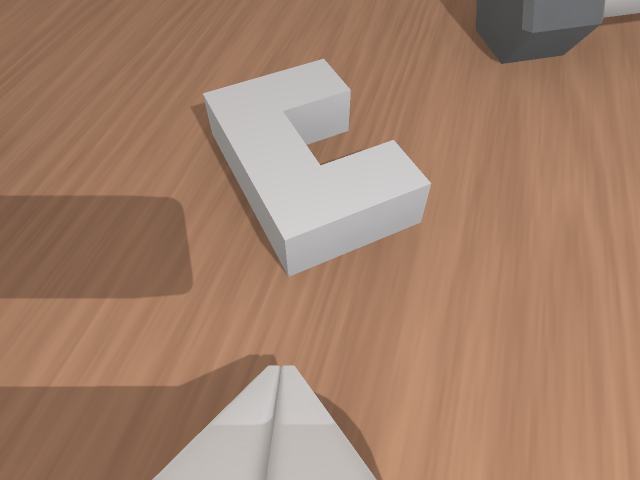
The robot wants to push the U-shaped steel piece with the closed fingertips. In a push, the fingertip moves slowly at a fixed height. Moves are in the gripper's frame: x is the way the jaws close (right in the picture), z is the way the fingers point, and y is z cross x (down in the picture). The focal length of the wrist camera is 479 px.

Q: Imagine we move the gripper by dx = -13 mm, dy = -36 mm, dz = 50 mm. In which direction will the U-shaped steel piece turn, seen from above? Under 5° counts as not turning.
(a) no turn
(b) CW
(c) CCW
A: a

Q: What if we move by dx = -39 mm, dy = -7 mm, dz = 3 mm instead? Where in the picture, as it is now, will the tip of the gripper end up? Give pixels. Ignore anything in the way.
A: (132, 348)

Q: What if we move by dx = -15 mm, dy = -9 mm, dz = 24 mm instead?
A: (236, 303)

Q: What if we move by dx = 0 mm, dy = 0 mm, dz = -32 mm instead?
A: (269, 471)

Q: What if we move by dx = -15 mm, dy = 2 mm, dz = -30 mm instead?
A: (195, 474)

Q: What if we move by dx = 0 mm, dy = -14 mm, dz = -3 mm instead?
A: (279, 334)

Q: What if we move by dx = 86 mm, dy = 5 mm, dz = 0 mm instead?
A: (609, 390)
